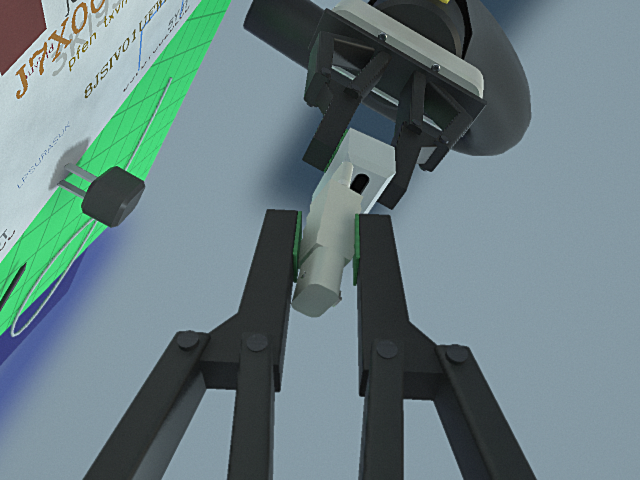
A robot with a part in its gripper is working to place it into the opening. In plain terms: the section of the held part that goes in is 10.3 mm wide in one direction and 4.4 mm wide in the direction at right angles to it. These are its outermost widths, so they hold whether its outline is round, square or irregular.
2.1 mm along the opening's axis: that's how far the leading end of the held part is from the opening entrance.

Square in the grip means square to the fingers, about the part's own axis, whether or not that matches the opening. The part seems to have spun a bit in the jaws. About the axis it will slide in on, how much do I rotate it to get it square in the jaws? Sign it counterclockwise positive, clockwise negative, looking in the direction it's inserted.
28°
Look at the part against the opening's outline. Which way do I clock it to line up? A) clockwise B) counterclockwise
B
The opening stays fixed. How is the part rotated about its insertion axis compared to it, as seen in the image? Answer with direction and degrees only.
clockwise 6 degrees
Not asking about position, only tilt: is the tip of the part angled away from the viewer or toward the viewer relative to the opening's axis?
Toward
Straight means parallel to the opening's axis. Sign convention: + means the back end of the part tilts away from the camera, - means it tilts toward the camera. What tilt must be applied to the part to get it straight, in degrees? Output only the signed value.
-2
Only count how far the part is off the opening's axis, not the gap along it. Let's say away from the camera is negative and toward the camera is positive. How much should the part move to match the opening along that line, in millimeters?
-7 mm
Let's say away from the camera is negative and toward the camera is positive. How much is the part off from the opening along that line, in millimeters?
+7 mm
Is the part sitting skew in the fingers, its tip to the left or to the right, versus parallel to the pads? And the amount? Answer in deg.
Right, 7°
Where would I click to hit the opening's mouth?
[357, 185]
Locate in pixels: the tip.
[342, 171]
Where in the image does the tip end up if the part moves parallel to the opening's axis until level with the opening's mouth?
[342, 168]
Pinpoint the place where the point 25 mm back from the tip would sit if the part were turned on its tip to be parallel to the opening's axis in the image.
[338, 218]
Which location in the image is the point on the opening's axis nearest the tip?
[357, 189]
